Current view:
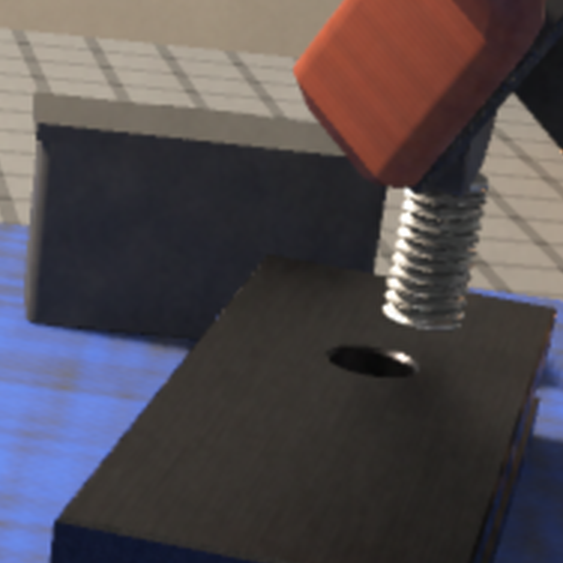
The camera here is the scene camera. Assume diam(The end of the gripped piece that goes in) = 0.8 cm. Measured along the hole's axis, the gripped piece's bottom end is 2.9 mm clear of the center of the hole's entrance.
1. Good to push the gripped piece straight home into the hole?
No. Move the gripped piece 4 mm left and 7 mm closer to the camera. Then slide it straight in.
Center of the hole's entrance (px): (372, 361)
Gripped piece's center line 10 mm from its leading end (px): (441, 218)
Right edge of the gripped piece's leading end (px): (461, 325)
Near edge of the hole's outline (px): (369, 374)
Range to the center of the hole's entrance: 23.2 cm
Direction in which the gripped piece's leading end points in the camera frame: [-0.16, 0.88, 0.44]
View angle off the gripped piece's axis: 74°
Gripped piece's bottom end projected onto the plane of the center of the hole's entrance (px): (417, 347)
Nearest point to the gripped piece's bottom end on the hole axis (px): (377, 331)
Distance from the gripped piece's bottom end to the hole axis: 8 mm
